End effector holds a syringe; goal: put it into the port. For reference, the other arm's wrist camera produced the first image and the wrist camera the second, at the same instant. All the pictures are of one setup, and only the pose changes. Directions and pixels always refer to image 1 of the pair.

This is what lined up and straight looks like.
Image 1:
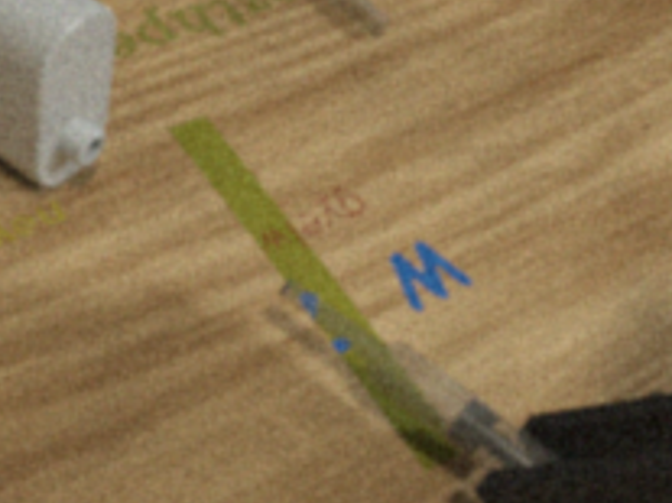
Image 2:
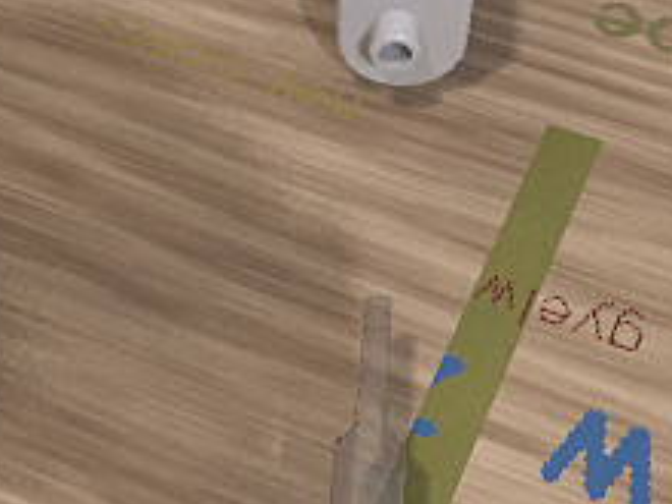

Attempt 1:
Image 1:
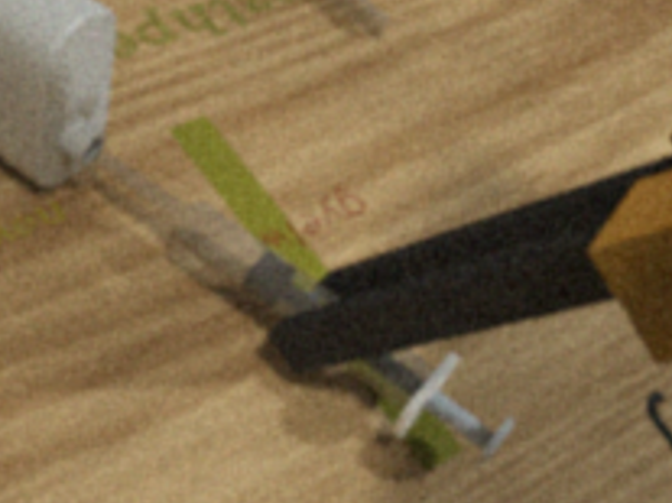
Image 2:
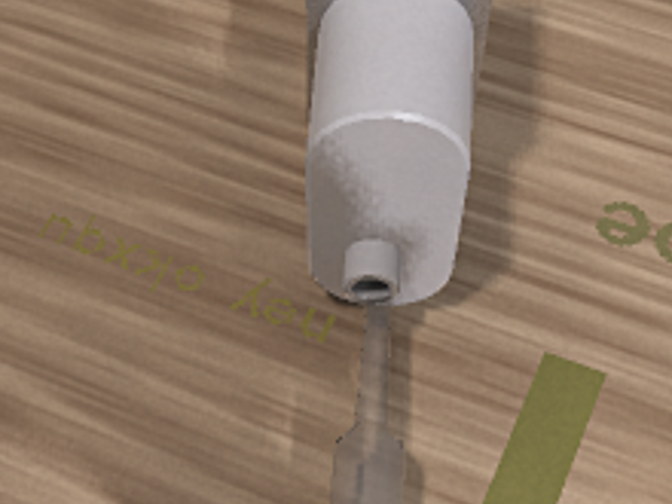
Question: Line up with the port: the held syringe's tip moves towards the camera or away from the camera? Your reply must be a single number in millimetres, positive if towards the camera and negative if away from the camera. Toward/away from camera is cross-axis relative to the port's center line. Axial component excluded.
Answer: 2.9
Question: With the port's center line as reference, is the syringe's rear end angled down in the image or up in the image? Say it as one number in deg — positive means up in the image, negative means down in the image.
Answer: 0.0
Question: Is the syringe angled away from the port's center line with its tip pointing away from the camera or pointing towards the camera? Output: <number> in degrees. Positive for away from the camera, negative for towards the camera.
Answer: 0.0
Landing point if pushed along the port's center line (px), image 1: (96, 155)

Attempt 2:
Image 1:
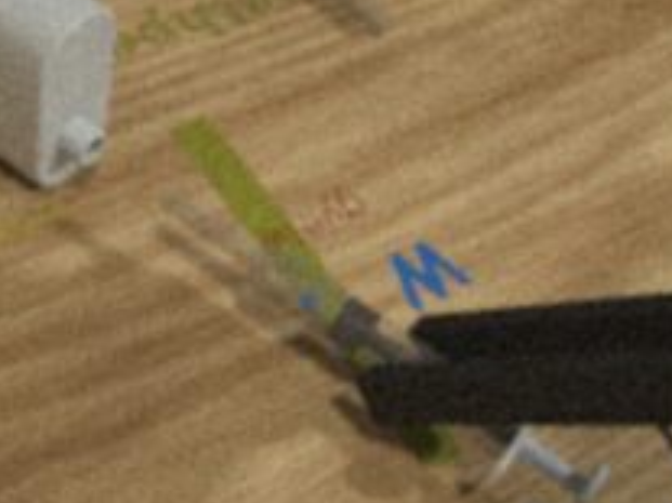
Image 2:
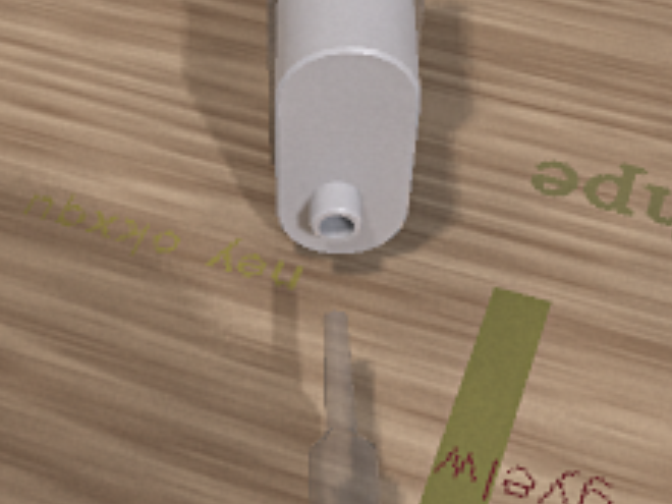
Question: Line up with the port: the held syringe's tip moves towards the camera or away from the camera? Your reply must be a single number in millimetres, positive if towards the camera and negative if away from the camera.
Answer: -1.2
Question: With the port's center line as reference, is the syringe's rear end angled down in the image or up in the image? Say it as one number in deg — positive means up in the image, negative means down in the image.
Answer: 1.7
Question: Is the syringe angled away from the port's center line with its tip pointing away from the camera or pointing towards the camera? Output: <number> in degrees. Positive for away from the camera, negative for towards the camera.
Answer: -1.2
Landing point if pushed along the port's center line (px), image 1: (92, 146)

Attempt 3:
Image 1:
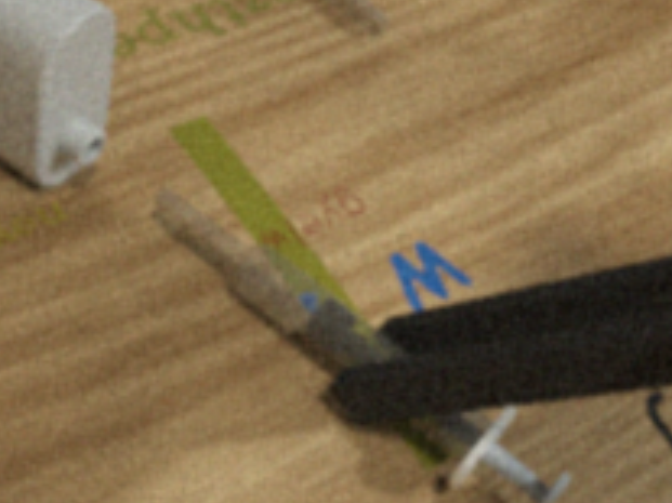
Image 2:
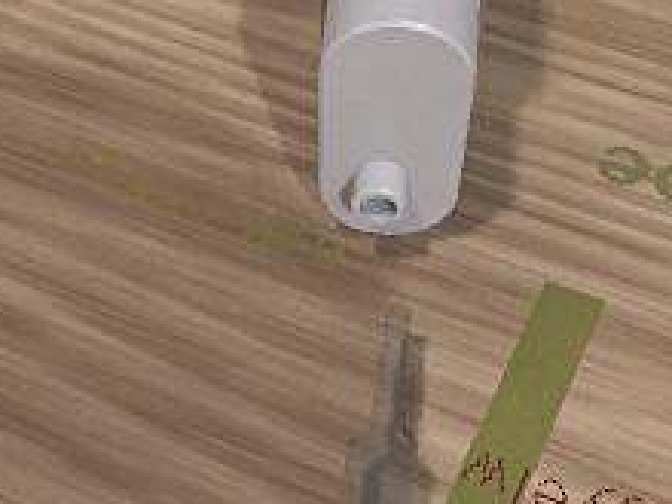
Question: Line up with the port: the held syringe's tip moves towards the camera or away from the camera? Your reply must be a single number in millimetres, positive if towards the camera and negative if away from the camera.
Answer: 6.7
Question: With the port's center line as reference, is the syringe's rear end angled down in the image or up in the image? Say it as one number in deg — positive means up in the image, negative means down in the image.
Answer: -1.6
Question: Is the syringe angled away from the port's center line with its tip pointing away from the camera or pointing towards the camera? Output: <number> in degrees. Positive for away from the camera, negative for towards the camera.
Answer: 1.3
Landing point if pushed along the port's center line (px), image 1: (105, 155)

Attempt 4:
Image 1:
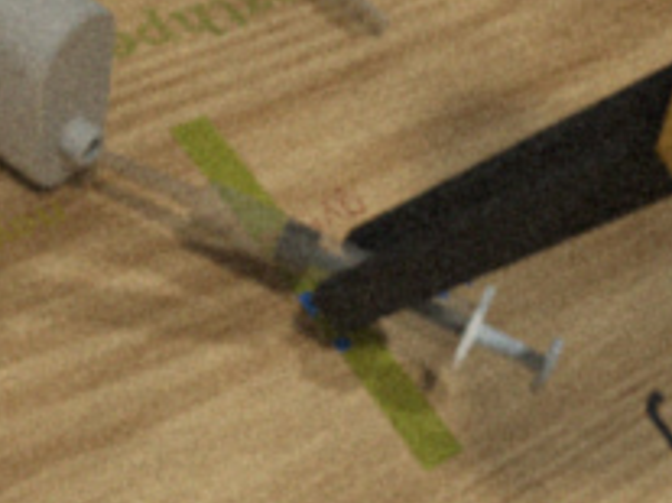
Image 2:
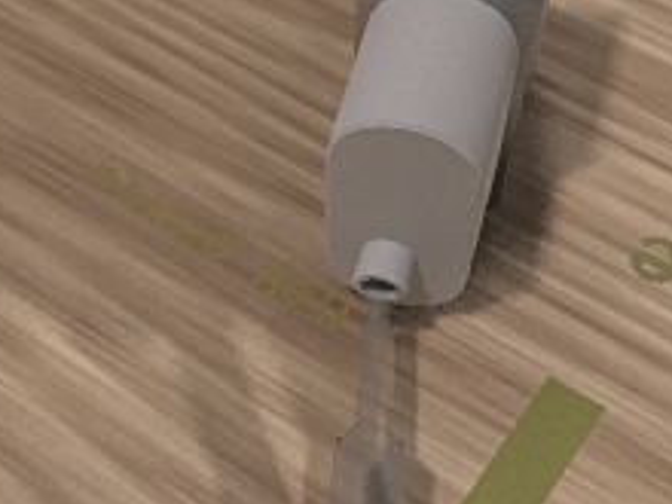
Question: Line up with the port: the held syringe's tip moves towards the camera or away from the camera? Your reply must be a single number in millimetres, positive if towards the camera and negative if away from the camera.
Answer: 1.1
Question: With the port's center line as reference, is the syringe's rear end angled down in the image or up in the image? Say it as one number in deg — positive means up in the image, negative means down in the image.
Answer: 10.4
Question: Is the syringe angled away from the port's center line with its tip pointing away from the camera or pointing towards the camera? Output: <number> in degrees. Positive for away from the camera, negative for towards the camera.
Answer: -4.2
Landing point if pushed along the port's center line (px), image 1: (94, 152)
